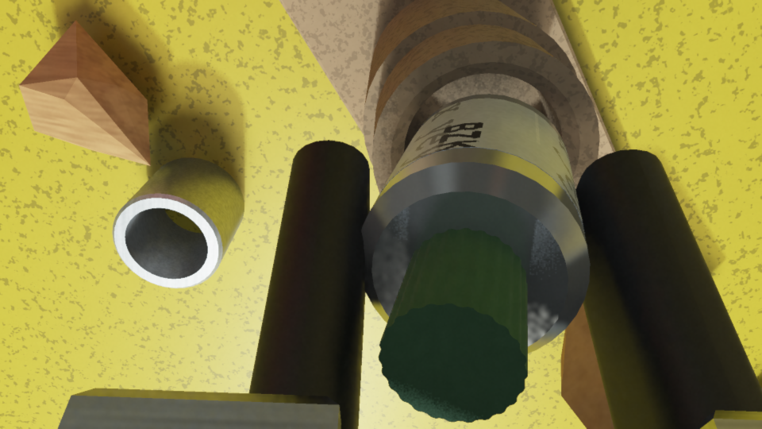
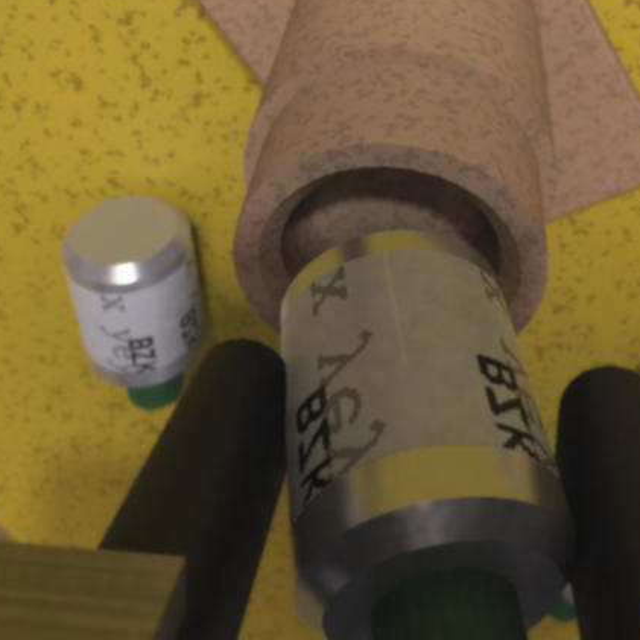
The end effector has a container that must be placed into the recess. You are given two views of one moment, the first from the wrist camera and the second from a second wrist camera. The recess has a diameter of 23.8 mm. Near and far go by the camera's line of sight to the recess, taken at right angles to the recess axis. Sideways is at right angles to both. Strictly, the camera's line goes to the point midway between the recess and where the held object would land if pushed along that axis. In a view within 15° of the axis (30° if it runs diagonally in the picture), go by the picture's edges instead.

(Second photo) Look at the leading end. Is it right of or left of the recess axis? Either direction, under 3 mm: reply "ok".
ok
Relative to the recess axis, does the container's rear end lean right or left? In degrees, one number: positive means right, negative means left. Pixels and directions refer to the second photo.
12
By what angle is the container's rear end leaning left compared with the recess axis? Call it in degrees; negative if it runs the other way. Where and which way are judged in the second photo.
-12
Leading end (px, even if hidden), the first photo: (486, 168)
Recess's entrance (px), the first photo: (484, 156)
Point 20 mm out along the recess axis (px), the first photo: (510, 220)
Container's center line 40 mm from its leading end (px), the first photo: (454, 345)
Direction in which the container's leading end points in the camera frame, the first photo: [0.24, -0.41, 0.88]
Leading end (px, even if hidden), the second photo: (388, 296)
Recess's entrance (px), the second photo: (388, 270)
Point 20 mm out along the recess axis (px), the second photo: (370, 435)
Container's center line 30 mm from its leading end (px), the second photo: (443, 600)
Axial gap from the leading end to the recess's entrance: 3.9 mm
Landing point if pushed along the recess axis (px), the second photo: (391, 269)
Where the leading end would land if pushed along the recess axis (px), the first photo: (482, 158)
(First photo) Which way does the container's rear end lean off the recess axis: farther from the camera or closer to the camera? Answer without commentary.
Closer
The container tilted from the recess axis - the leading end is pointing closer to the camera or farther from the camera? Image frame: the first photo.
Farther
